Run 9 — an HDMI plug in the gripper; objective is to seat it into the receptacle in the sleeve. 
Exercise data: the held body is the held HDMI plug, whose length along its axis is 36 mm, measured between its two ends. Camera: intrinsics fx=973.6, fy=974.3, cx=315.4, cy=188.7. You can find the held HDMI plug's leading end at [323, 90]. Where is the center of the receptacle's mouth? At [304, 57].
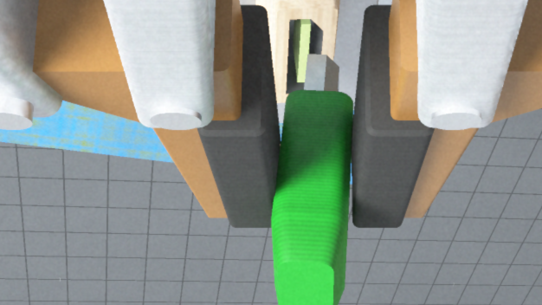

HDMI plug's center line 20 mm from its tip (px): [314, 193]
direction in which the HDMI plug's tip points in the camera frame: [0.06, -0.75, 0.66]
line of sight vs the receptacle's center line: 42°
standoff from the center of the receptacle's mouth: 4.0 mm
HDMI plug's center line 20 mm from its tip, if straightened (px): [339, 194]
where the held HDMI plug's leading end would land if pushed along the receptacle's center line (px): [320, 71]

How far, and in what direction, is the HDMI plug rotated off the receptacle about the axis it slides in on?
3 degrees counterclockwise

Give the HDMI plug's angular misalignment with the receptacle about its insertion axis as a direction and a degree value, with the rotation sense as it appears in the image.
anticlockwise 3 deg

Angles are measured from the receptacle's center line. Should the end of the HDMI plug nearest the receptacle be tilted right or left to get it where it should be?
left

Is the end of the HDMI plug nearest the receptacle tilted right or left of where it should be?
right

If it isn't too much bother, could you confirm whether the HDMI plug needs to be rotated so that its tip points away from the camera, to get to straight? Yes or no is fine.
No

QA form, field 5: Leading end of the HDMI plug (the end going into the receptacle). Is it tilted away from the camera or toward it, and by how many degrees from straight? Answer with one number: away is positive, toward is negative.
2°

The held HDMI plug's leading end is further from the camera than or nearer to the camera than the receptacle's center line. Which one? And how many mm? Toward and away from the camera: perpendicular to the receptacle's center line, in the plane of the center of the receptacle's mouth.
3.2 mm further

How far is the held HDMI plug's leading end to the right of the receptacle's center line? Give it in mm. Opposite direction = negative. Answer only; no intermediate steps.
2.0
